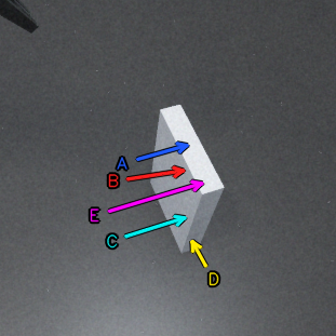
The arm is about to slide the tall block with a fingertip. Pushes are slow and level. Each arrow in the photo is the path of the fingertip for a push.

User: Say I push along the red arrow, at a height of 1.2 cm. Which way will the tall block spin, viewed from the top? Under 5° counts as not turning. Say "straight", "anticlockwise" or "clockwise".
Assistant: clockwise
